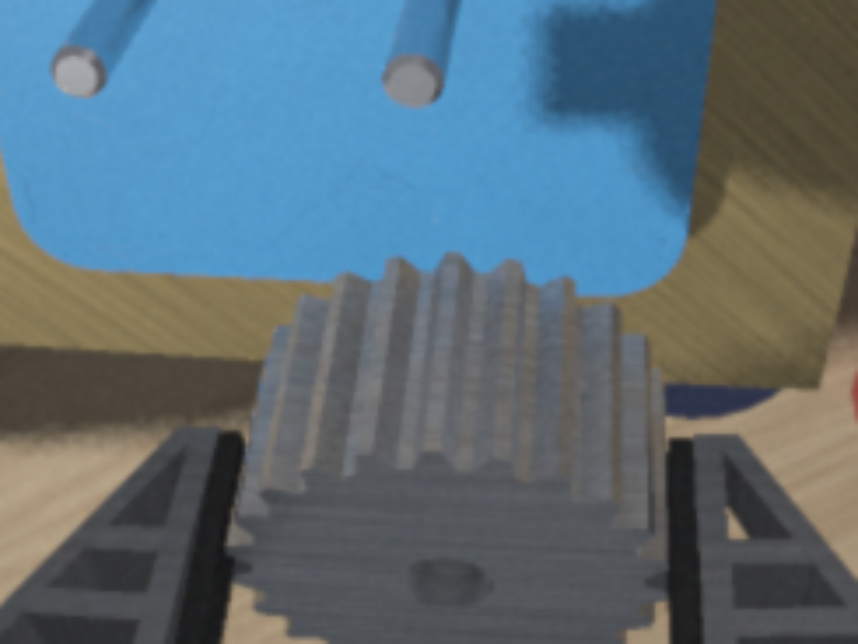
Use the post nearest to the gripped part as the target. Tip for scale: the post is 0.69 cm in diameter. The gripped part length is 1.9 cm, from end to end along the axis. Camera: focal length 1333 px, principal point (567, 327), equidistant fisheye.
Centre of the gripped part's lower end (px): (463, 395)
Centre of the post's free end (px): (412, 85)
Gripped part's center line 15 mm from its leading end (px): (450, 537)
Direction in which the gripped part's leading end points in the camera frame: [0.02, -0.74, 0.67]
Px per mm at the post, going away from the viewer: 7.9
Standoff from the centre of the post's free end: 40 mm
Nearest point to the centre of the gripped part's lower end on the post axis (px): (357, 320)
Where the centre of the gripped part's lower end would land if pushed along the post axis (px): (493, 150)
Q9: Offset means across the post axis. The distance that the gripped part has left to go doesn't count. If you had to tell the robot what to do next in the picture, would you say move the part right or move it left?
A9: I'd say move it left.
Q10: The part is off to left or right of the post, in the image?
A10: Right
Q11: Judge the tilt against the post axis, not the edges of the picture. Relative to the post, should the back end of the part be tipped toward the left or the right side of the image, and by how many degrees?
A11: Toward the left side, 1.8 degrees
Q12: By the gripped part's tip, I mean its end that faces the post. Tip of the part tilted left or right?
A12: Left
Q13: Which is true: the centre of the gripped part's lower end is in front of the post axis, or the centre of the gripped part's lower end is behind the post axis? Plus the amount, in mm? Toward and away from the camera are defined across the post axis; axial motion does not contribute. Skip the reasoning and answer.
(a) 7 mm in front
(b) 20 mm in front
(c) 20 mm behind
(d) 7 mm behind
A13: d
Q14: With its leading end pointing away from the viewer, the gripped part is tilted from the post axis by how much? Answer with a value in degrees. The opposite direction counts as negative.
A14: -7.9
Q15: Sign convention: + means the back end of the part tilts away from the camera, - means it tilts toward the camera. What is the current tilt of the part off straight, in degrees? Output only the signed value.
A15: +7.9
